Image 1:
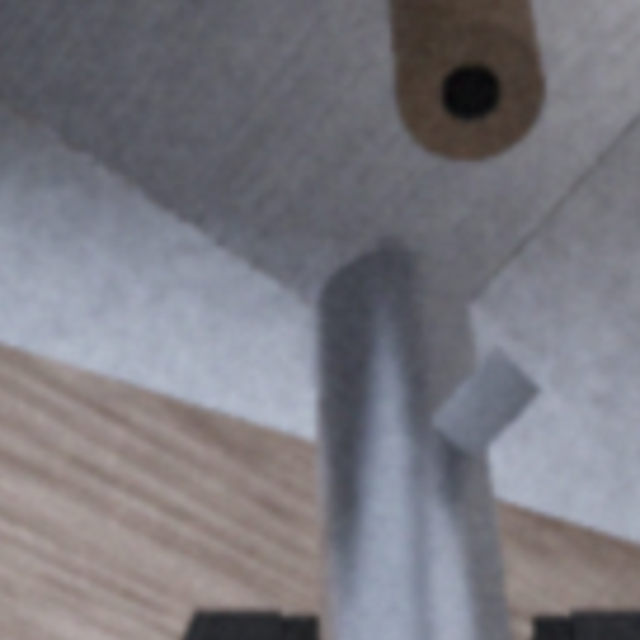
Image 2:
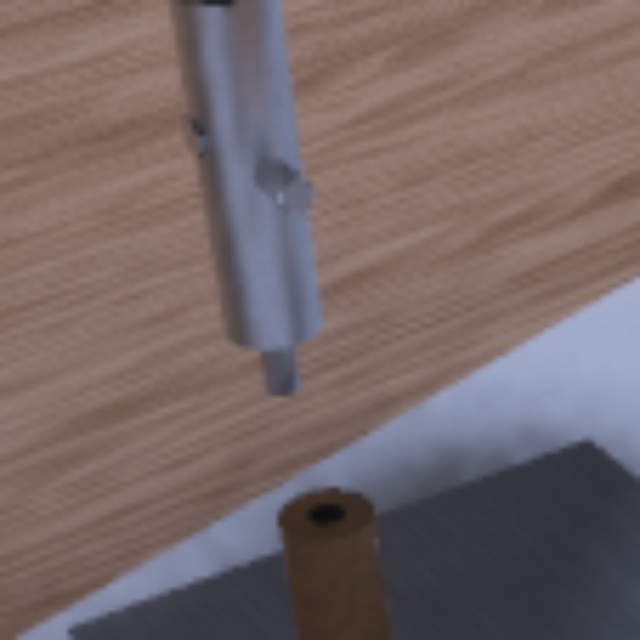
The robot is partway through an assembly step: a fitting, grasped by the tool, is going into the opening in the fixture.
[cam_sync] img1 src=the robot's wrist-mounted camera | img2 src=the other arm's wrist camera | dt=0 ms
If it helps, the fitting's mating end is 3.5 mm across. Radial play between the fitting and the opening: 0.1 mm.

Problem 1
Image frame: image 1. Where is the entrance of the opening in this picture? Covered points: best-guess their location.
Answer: (470, 92)
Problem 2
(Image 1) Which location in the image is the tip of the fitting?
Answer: (388, 260)
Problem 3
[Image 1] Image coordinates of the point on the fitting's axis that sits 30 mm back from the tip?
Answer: (408, 550)
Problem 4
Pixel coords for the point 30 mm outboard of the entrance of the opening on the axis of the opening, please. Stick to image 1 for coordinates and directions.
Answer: (503, 346)
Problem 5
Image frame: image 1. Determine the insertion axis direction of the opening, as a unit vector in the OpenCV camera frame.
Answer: [0.00, -0.66, 0.75]
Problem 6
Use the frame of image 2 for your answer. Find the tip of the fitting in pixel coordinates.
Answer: (282, 388)
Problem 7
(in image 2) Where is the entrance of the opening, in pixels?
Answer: (326, 514)
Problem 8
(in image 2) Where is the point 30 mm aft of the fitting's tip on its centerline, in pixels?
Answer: (239, 101)
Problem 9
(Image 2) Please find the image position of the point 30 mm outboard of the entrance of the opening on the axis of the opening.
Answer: (287, 239)
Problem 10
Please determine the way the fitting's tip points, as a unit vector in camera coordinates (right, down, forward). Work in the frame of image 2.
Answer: [0.02, 0.77, 0.64]
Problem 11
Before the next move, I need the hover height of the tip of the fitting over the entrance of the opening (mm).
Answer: 10.3 mm
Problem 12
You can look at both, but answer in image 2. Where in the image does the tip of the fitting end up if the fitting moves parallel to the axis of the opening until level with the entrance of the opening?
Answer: (296, 476)
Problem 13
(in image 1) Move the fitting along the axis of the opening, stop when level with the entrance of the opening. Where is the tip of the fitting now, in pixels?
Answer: (382, 179)
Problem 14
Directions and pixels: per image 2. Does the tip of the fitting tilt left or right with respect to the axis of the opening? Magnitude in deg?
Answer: 0.0°
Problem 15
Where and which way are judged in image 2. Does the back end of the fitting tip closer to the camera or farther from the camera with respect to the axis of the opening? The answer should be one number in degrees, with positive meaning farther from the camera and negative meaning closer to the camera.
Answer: 0.0
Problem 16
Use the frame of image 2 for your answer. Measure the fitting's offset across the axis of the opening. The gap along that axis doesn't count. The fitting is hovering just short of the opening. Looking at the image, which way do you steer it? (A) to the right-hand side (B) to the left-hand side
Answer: A
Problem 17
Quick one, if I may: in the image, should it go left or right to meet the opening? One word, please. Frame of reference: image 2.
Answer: right
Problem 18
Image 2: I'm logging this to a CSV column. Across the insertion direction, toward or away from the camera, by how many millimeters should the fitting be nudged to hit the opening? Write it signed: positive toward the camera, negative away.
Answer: 7.7
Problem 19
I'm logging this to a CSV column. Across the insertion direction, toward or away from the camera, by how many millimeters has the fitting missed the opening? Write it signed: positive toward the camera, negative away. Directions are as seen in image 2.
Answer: -7.7
